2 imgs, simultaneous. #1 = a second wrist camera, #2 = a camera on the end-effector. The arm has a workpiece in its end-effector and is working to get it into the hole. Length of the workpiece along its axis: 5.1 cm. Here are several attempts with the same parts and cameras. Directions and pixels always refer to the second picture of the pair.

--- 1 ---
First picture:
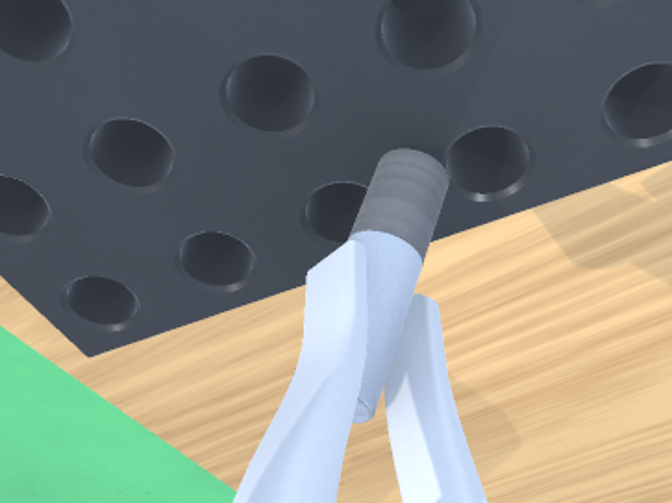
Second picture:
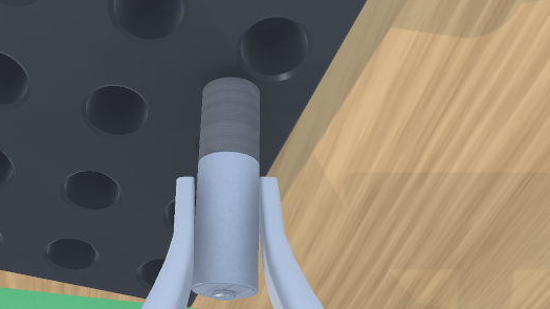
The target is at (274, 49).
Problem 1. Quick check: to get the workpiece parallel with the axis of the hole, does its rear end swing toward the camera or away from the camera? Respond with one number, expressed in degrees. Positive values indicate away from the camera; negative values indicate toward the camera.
-21
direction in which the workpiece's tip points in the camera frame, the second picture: [0.05, -0.89, 0.46]

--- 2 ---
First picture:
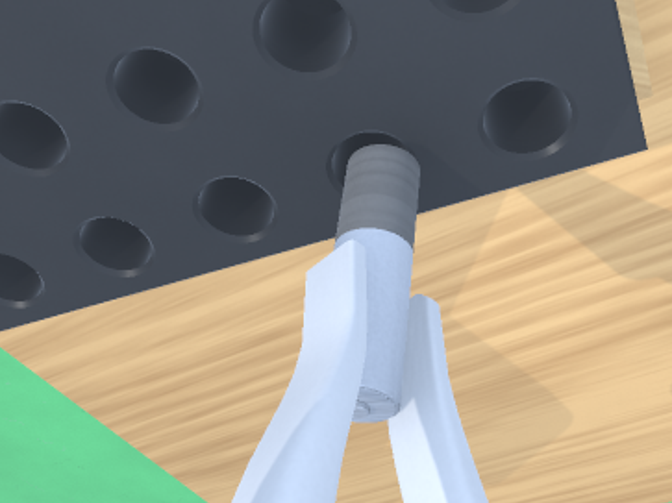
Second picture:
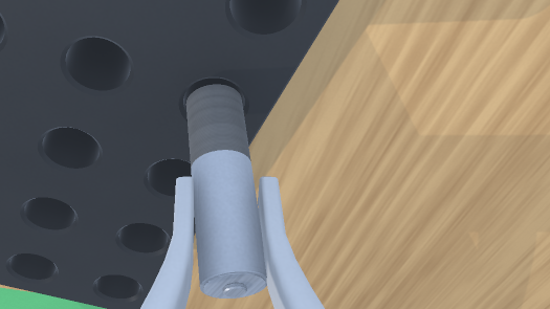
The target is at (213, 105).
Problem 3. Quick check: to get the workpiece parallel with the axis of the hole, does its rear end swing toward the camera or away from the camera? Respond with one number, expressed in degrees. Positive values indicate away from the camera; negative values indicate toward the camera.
-11
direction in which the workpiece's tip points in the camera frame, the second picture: [-0.08, -0.80, 0.59]

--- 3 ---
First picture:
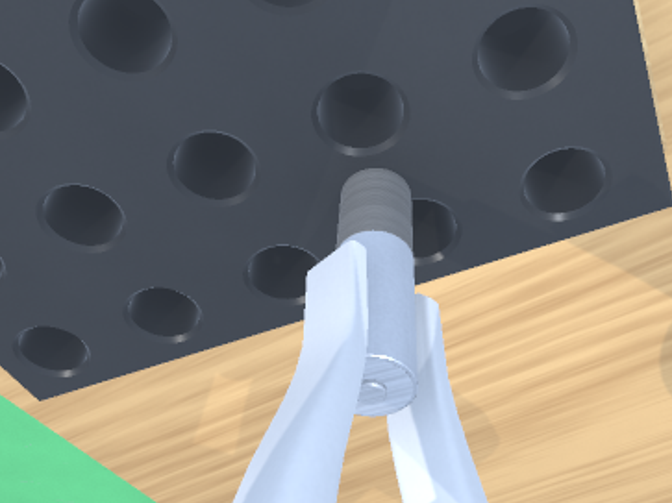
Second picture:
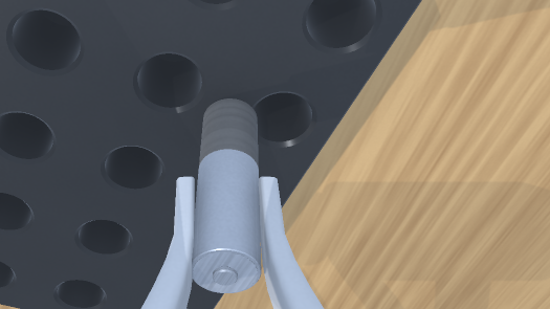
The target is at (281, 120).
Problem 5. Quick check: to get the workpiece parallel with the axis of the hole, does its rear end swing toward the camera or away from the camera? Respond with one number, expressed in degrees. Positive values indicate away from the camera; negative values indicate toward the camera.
-1
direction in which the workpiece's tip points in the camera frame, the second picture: [0.05, -0.64, 0.76]

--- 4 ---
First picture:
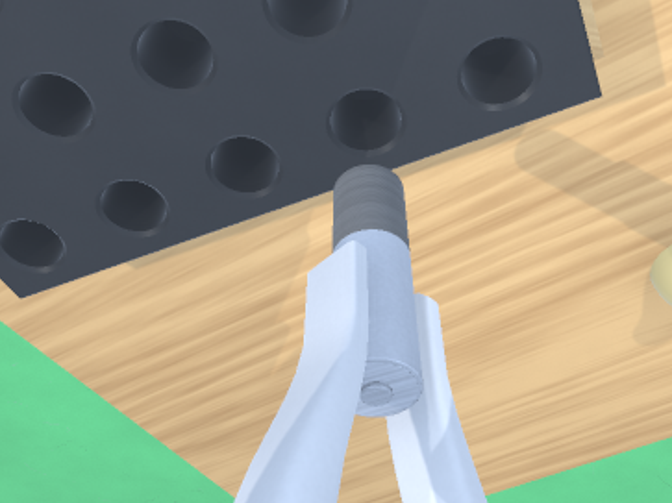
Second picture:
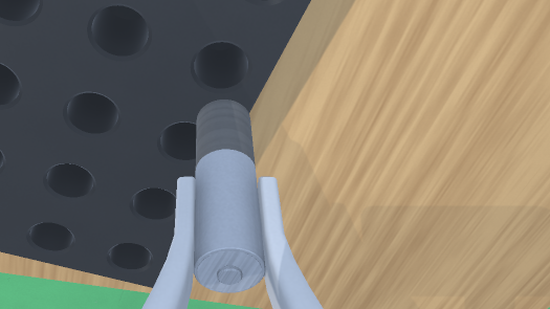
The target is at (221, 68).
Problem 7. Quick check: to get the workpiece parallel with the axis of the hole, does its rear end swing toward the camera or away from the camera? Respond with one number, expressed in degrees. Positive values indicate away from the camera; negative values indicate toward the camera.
0
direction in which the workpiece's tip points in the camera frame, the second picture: [0.00, -0.63, 0.77]

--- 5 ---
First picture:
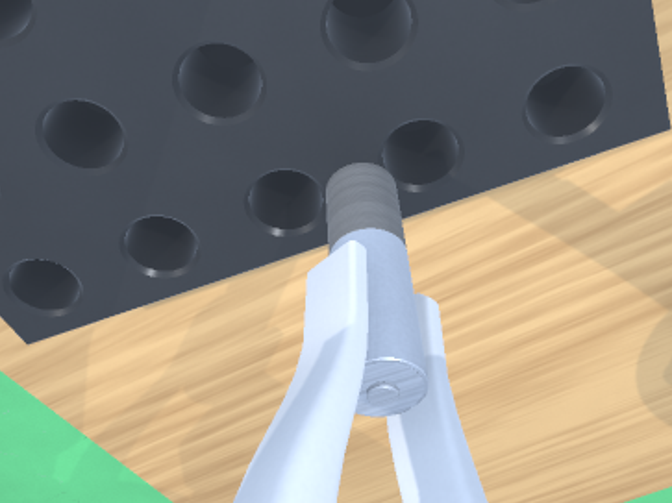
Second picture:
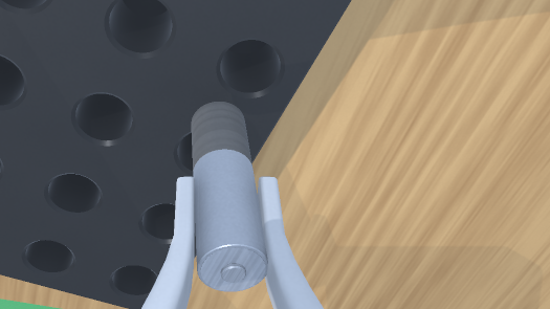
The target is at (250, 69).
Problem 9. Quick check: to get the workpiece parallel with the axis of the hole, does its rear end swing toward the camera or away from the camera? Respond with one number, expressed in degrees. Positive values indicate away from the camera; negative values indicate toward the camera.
-2
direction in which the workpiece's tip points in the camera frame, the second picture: [-0.04, -0.61, 0.79]
